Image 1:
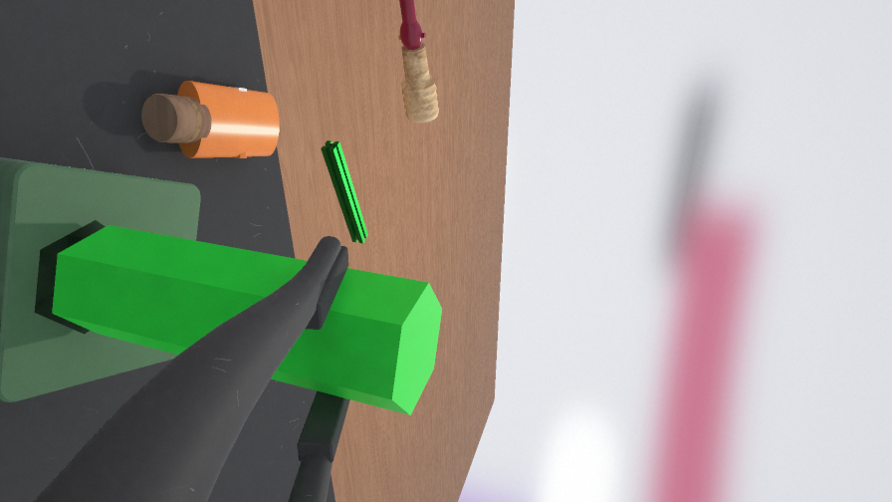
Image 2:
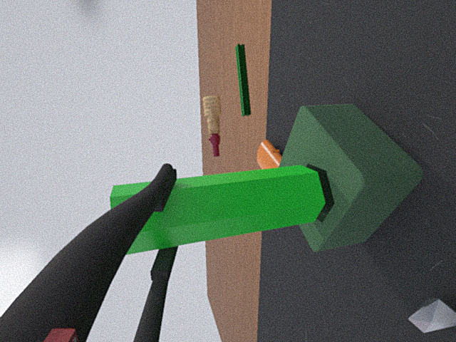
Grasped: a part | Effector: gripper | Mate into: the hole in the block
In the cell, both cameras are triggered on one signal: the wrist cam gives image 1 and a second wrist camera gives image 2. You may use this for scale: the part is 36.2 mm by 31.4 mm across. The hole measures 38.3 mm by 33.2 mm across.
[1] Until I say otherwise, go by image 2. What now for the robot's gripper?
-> It's lined up and straight, so push it straight in.
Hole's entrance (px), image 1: (89, 277)
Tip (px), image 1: (103, 279)
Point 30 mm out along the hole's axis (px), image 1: (161, 293)
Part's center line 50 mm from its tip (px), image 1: (228, 307)
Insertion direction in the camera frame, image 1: [-0.95, -0.15, 0.29]
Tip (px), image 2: (307, 192)
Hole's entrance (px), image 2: (314, 192)
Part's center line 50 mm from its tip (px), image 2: (231, 203)
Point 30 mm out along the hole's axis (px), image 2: (271, 198)
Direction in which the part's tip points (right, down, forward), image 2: [0.96, -0.10, 0.28]
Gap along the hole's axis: 5 mm
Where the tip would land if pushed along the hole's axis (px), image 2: (314, 191)
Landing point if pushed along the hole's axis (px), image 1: (91, 277)
